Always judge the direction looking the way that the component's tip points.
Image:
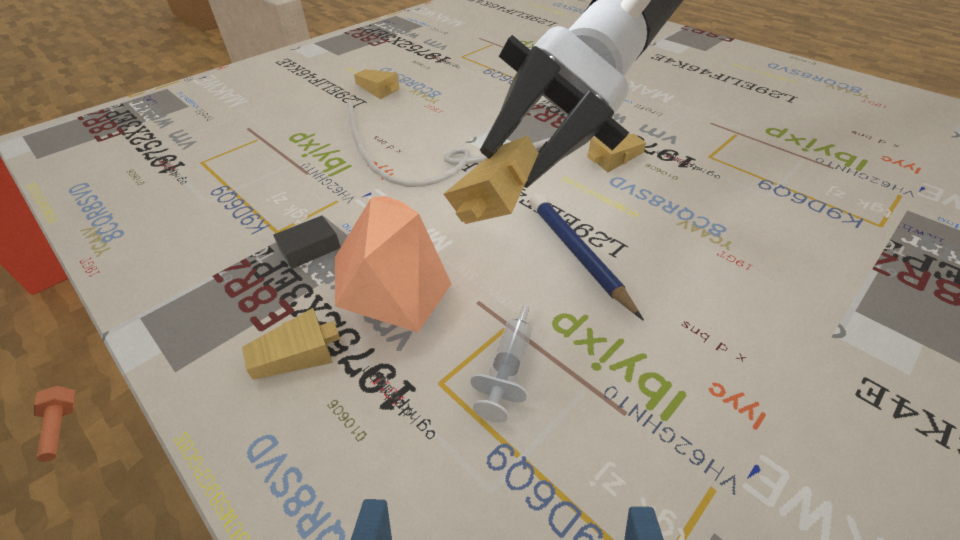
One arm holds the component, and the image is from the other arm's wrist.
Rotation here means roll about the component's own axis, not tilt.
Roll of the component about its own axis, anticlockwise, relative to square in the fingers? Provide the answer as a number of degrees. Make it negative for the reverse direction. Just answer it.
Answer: 26
